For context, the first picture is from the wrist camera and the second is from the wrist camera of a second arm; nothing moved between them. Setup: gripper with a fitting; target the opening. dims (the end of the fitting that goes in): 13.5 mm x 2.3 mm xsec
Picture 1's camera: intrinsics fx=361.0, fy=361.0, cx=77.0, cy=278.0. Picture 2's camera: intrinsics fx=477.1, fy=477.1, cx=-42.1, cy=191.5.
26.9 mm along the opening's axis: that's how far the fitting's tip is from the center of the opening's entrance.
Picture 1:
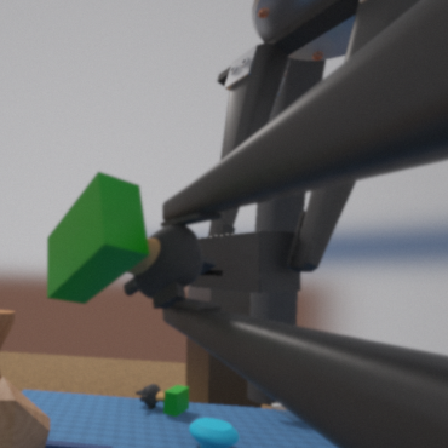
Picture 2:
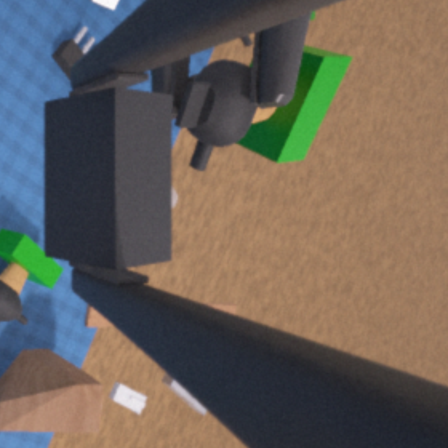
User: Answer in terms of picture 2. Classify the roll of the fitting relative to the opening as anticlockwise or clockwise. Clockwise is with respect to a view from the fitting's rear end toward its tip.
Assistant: anticlockwise
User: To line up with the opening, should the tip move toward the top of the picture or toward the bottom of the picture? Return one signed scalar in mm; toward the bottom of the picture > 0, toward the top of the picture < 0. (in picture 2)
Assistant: +27
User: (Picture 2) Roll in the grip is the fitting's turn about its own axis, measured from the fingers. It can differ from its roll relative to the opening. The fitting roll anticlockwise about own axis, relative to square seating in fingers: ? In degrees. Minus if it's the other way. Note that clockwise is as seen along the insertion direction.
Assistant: +26
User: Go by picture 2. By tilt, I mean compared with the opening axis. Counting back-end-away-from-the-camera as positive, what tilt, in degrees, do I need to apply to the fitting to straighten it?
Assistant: 11 degrees
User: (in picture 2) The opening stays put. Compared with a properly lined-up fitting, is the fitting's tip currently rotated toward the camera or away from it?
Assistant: The tip is rotated 11° away from the camera.
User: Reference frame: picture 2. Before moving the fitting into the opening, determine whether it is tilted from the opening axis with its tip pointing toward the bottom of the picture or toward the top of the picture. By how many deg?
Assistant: 6 degrees down
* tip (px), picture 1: [201, 271]
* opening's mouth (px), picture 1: [211, 272]
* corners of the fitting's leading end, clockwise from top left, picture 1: [187, 276], [215, 259], [216, 265], [188, 282]
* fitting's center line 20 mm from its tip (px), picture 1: [153, 259]
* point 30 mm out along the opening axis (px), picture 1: [150, 273]
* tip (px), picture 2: [183, 105]
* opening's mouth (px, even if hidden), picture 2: [119, 200]
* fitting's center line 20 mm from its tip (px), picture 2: [232, 103]
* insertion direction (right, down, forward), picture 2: [-0.84, 0.02, -0.54]
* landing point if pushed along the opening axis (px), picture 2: [123, 97]
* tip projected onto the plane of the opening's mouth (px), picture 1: [263, 270]
